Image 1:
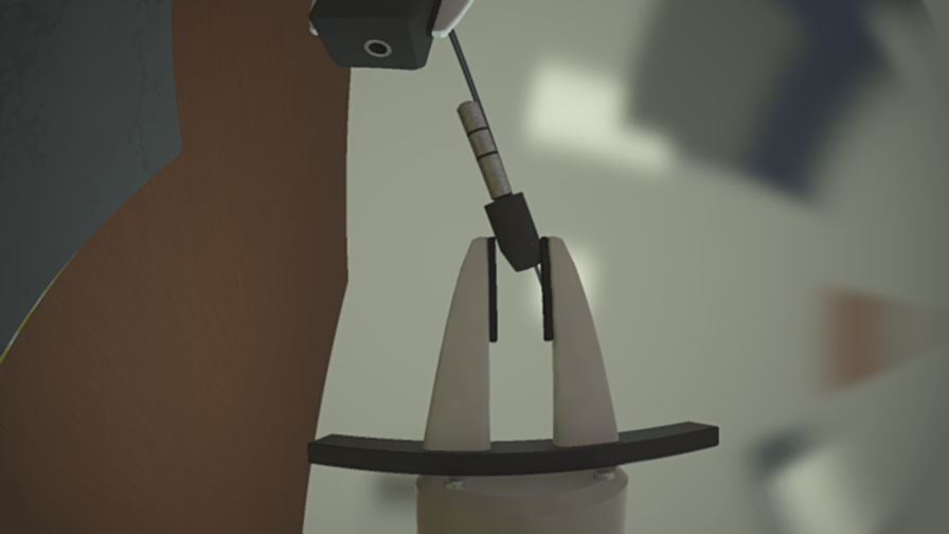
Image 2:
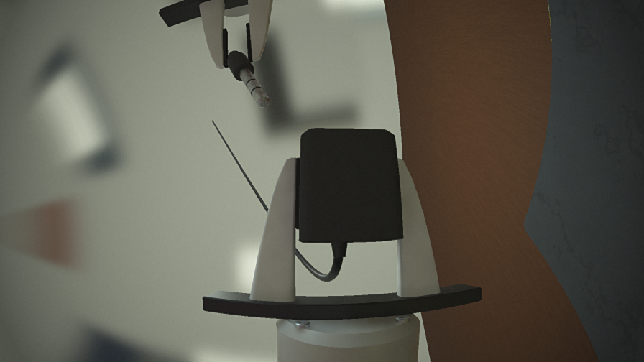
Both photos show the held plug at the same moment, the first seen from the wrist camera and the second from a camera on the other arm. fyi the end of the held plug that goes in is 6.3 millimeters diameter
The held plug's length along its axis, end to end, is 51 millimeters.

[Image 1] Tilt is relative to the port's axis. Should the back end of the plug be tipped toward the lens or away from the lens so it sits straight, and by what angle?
Toward the lens, 3°
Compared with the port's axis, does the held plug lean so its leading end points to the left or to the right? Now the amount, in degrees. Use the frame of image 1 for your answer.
32° left
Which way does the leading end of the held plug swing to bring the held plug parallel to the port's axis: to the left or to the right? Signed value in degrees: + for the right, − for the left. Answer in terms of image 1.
32
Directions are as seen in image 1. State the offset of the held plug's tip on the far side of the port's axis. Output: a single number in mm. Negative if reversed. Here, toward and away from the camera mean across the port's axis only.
-11.7
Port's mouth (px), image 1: (377, 48)
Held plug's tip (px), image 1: (465, 103)
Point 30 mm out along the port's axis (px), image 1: (352, 124)
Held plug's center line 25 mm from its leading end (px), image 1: (496, 182)
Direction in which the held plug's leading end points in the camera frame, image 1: [-0.35, -0.93, -0.09]
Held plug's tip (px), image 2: (264, 103)
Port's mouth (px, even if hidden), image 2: (337, 144)
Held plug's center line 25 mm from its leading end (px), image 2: (247, 76)
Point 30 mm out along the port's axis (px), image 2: (335, 88)
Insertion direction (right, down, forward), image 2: [0.00, 0.96, -0.27]
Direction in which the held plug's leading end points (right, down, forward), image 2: [0.50, 0.76, -0.41]
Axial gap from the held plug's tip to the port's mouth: 20.2 mm
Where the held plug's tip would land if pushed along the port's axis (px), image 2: (260, 143)
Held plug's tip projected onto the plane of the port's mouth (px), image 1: (476, 51)
